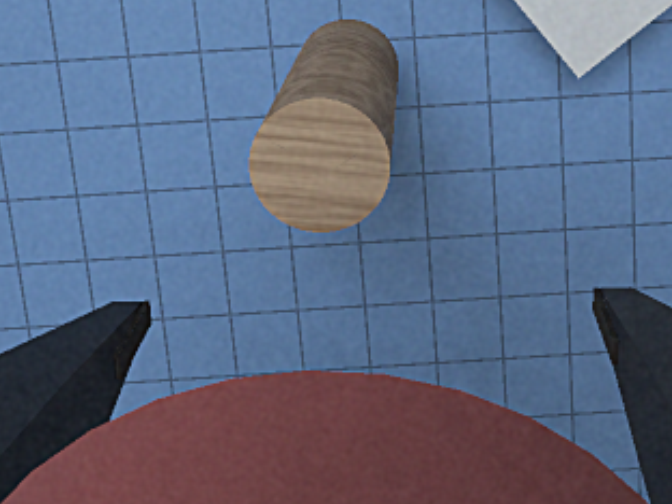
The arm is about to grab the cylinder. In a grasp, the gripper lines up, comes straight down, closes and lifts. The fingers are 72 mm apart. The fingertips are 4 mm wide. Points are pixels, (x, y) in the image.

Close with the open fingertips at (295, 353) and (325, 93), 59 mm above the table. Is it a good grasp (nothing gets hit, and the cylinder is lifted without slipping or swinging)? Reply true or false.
false
